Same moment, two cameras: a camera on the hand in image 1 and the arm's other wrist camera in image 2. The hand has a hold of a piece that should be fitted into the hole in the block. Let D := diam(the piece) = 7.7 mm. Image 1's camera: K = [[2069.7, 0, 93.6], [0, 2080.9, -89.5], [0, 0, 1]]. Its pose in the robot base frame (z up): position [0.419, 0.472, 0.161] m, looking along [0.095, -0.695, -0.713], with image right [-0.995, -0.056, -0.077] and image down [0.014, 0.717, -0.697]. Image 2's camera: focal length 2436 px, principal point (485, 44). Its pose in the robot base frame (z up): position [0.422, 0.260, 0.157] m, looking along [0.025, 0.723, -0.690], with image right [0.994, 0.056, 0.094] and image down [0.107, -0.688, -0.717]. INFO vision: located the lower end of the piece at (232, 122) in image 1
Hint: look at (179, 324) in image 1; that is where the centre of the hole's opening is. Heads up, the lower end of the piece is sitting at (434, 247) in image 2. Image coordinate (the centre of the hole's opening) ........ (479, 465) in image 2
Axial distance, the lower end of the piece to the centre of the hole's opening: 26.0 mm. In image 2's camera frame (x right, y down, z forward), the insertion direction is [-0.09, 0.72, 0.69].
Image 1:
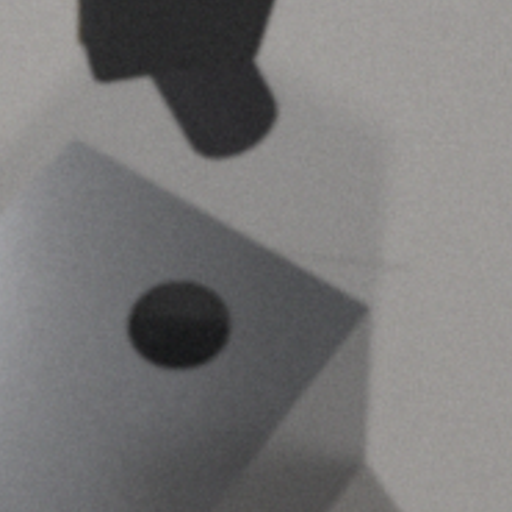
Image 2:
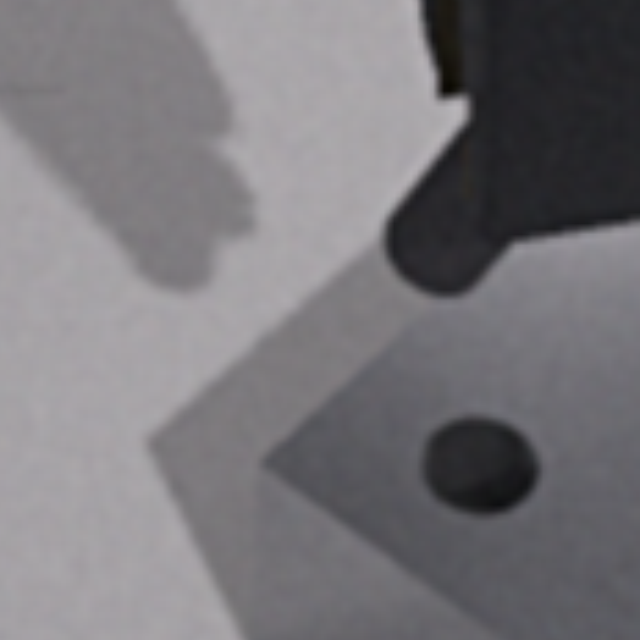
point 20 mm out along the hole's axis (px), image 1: (167, 186)
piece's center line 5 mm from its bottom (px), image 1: (208, 78)
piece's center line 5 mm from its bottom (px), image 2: (465, 211)
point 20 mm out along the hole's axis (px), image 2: (506, 294)
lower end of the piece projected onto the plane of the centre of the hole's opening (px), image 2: (406, 476)
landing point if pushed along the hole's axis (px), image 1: (241, 308)
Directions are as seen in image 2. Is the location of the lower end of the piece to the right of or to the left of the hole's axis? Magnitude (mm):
left, 5 mm
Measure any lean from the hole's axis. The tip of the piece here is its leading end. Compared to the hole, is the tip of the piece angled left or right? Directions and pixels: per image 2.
Left.
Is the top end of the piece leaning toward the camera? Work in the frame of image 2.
Yes
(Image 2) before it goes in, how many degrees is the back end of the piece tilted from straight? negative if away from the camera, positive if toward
+6°
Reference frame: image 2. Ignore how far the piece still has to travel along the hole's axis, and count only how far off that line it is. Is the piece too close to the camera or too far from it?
Too close
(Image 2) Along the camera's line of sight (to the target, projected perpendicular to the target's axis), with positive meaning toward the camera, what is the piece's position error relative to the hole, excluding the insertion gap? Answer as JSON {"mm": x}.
{"mm": 2}
